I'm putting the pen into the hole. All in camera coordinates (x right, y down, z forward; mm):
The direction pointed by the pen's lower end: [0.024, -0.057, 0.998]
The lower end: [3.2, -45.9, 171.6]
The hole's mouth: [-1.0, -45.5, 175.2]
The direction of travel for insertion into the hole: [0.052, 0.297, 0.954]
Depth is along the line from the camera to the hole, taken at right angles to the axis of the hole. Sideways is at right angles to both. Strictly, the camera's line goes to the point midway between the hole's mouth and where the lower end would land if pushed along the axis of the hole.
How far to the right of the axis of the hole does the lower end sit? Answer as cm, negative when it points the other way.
0.4
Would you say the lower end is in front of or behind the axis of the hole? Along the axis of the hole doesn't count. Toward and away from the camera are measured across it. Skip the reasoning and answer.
in front
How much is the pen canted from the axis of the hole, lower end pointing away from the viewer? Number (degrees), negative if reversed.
21
